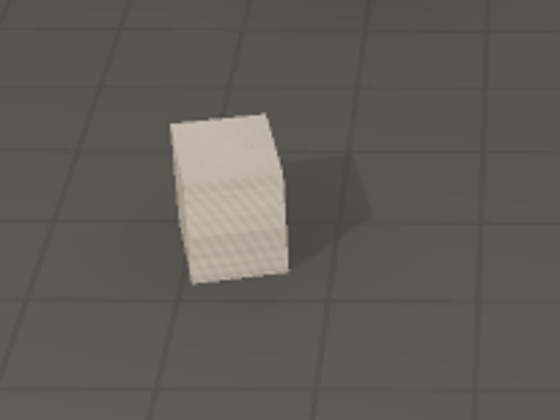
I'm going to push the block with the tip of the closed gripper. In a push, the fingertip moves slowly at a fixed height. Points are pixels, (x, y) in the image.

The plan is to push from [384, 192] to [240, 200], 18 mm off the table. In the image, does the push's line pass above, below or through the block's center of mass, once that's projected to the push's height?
Below it

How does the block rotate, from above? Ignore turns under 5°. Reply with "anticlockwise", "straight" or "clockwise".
clockwise
